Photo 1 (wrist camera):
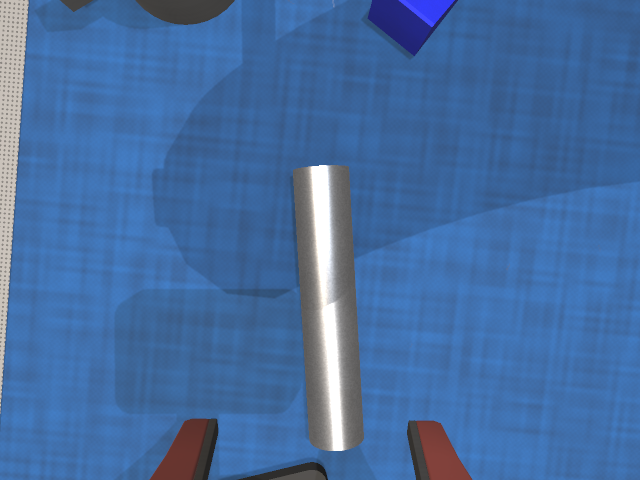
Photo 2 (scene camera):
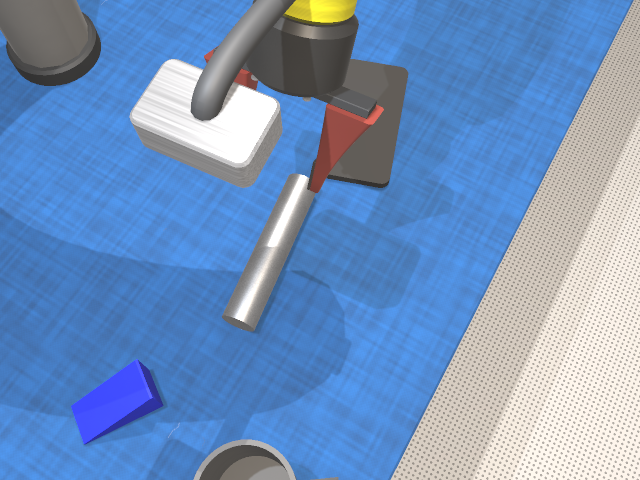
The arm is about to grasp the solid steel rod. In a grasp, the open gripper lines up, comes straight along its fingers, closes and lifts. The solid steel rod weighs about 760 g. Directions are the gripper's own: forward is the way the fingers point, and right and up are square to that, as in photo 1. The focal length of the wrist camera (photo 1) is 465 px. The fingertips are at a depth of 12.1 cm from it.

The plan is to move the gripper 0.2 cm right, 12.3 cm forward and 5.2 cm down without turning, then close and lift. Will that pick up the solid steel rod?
Yes.

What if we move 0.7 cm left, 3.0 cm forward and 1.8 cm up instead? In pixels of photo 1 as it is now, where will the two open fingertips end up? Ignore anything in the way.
[210, 299] and [374, 301]

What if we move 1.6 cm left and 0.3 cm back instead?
[153, 432] and [346, 433]
